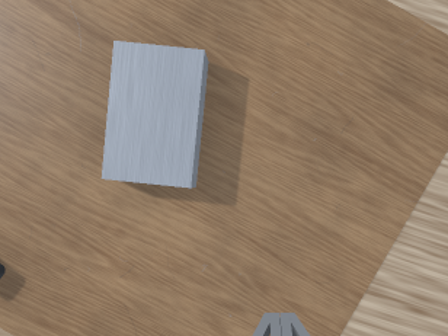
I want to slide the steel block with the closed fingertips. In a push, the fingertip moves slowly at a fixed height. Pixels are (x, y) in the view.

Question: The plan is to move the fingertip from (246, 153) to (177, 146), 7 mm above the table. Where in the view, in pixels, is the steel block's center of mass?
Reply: (157, 117)

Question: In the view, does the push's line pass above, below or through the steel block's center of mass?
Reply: Below it

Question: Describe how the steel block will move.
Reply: It slides, and turns clockwise by about 25° (seen from above).
